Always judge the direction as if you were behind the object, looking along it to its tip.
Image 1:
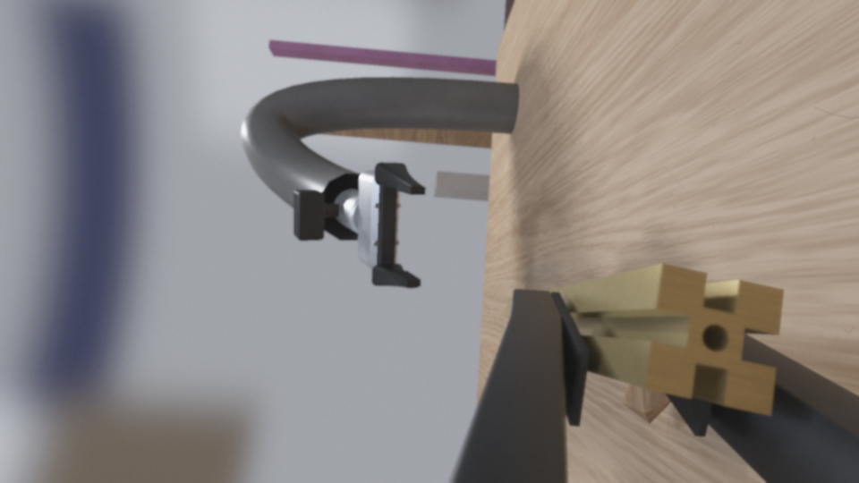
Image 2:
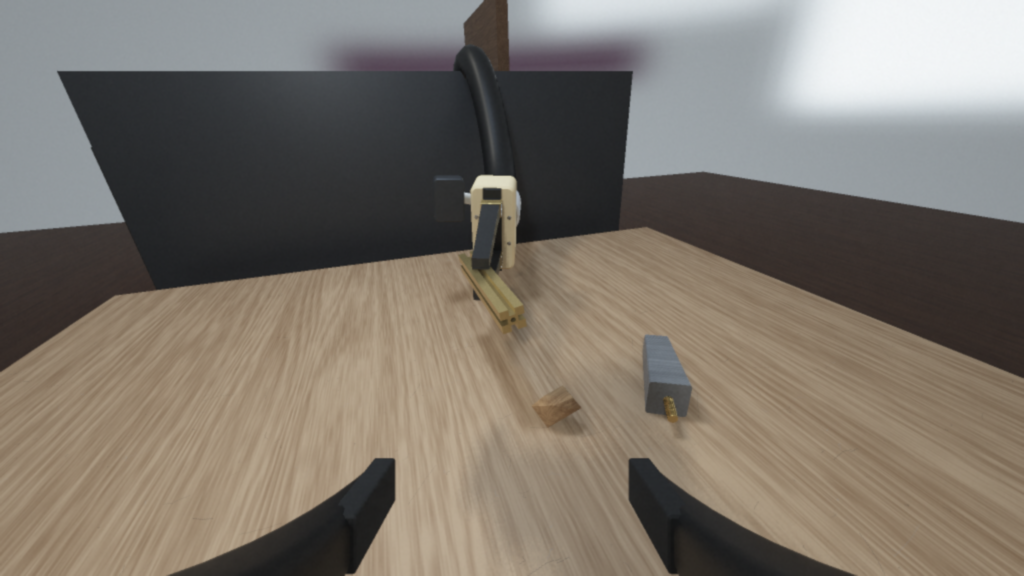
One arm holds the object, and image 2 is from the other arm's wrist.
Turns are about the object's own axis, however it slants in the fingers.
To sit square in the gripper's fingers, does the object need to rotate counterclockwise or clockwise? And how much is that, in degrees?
Counterclockwise, 8°

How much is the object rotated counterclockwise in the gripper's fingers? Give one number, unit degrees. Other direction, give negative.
-8
